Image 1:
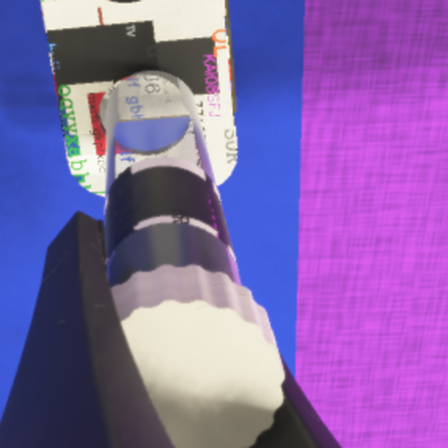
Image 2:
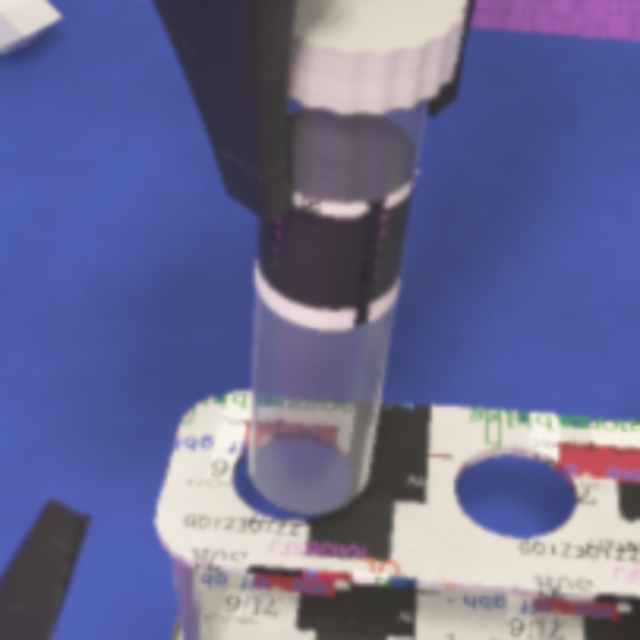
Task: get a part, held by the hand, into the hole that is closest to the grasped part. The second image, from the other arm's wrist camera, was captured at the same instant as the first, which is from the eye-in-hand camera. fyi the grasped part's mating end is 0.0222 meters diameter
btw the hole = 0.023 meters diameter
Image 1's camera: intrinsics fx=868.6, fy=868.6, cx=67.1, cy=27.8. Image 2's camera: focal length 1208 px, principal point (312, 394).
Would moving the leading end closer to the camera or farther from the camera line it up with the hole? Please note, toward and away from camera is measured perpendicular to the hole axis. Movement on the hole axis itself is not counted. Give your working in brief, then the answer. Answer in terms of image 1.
Image 1: leading end at (151, 111), hole at (144, 115)
Image 2: leading end at (308, 468), hole at (292, 474)
Let g be the gap along the axis, d the offset away from image 1's camera, and s the offset to the right in image 1
s ≈ 1.7 mm
In image 1 it looks -1.1 mm out along the axis: 0.47 g + 0.88 d - 0.01 s = -1.1
In image 2 it looks 1.0 mm out along the axis: 0.67 g + 0.22 d - 0.71 s = 1.0
Solving: g = 4.5 mm, d = -3.6 mm
Answer: farther
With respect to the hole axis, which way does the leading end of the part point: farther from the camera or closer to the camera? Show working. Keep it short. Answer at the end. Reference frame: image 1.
If it were straight, the part would be seen about 28° from end-on
It's seen about 23° from end-on
Its tail end leans 28 - 23 = 5° closer to the camera, so its leading end points farther from the camera
Answer: farther
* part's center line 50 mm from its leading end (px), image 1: (163, 214)
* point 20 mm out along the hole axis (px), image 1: (142, 157)
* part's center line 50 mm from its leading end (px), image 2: (328, 269)
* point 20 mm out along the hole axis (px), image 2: (289, 398)
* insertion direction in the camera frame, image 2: [0.01, 0.72, 0.70]
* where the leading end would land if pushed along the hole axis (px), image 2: (308, 484)
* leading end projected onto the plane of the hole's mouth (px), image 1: (151, 103)
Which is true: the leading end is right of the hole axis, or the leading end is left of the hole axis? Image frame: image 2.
right
